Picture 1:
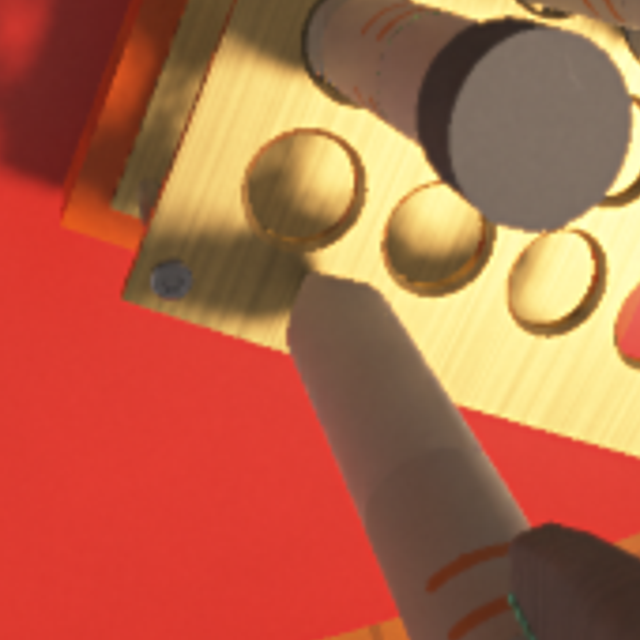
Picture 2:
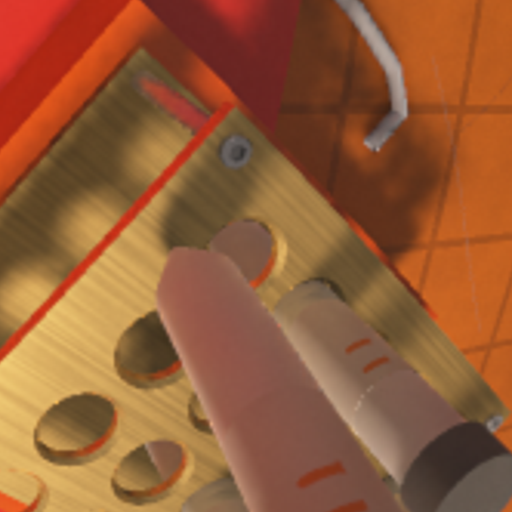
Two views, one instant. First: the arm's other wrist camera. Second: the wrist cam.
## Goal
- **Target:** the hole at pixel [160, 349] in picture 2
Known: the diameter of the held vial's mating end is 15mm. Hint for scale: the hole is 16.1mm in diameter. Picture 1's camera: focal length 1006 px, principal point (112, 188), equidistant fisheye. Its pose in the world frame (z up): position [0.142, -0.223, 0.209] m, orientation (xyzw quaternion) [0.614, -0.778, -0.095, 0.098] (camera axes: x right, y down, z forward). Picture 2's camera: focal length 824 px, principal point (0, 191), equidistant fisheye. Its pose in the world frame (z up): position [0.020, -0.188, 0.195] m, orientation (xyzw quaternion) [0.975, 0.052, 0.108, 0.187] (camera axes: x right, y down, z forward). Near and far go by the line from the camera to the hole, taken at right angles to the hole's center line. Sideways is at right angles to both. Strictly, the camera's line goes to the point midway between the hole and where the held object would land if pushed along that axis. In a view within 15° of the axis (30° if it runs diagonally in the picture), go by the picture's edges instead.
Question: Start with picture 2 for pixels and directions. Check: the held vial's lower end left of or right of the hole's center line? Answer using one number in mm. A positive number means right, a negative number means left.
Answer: 12.6
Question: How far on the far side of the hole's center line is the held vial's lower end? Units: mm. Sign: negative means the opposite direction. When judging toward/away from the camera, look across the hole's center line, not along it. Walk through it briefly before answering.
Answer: Picture 2: tip at (178, 255), hole at (160, 349)
Picture 1: tip at (315, 282), hole at (440, 240)
Let g be the gap along the axis, d the offset away from picture 2's camera, and s the offset to the right in picture 2
s ≈ 12.6 mm
In picture 2 it looks -12.0 mm out along the axis: 0.64 g + 0.76 d - 0.05 s = -12.0
In picture 1 it looks 16.9 mm across the axis (down is positive): -0.99 d + 0.14 s = 16.9
Solving: g = 0.4 mm, d = -15.3 mm
Answer: -15.3
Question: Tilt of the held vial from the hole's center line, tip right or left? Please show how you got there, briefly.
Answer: Tip at (178, 255)
50 mm back along its center line: (279, 432)
If it were straight, that would be at (320, 427)
The difference has a component of 36.6 px left
At about 7.89 px/mm, that's 36.6 / 7.89 = 4.6 mm
Its back end leans asin(4.6 / 50) = 5° that way, so its tip points right
Answer: right
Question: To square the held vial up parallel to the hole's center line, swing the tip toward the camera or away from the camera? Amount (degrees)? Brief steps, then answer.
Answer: Tip at (178, 255)
50 mm back along its center line: (279, 432)
If it were straight, that would be at (320, 427)
The difference has a component of 18.7 px toward the camera
At about 4.89 px/mm, that's 18.7 / 4.89 = 3.8 mm
Its back end leans asin(3.8 / 50) = 4° that way, so its tip points away from the camera
Answer: toward, 4°
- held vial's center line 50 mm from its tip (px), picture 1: (431, 503)
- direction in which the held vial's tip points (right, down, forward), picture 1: [-0.07, -0.38, 0.92]
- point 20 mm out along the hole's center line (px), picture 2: (201, 412)
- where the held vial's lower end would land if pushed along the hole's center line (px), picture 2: (177, 254)
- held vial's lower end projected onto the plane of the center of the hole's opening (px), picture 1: (314, 282)
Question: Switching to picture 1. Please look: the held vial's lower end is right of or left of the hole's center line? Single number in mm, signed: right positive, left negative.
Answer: -18.8
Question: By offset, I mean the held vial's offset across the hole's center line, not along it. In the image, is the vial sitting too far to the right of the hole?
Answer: No
